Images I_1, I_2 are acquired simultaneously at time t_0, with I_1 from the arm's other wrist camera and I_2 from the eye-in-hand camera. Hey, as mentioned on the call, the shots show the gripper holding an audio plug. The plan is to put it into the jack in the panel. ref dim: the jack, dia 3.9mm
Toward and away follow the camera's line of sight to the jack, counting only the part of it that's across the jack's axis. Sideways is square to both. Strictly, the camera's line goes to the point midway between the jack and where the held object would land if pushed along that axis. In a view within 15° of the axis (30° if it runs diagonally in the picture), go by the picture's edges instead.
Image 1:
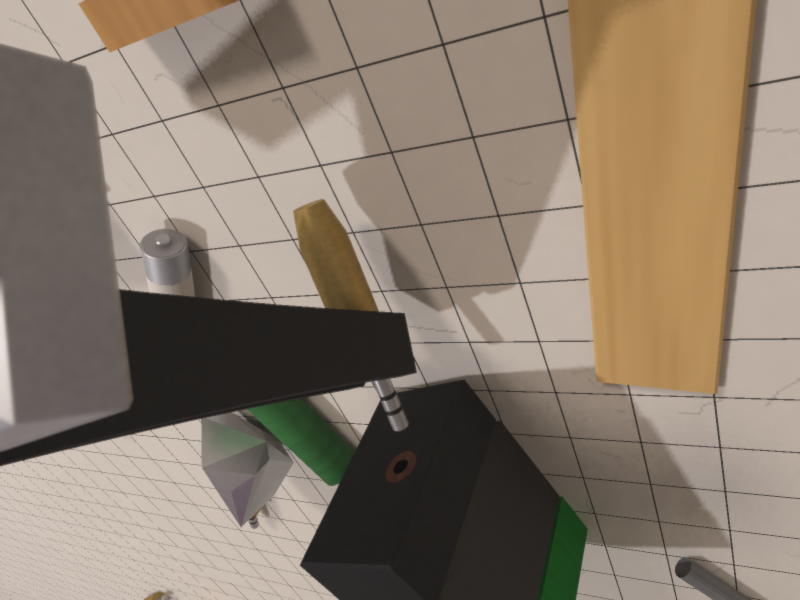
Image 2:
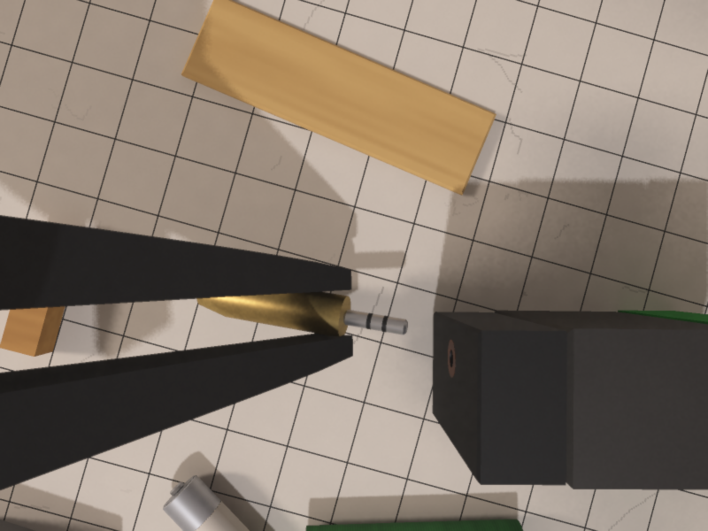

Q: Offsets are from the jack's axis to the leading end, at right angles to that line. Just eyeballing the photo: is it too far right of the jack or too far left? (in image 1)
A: It's too far right.

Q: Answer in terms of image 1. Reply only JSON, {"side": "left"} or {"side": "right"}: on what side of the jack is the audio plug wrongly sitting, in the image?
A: {"side": "right"}

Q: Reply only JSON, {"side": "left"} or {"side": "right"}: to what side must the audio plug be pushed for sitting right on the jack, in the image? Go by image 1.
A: {"side": "left"}

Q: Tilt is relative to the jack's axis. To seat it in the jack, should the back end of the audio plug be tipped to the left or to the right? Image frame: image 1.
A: left

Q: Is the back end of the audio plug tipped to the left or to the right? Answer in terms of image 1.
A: right

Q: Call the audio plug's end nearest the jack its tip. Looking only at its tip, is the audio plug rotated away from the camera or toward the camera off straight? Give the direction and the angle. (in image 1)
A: Toward the camera, 3.3°

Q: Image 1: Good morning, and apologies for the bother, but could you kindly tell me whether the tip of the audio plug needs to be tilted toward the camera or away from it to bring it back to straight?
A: Away

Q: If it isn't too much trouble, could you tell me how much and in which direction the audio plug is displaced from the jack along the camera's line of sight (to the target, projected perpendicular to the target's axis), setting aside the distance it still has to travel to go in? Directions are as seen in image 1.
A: 4 mm toward the camera

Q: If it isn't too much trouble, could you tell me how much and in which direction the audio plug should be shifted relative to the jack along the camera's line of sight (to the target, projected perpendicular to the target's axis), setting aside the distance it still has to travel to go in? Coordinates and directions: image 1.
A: 4 mm away from the camera
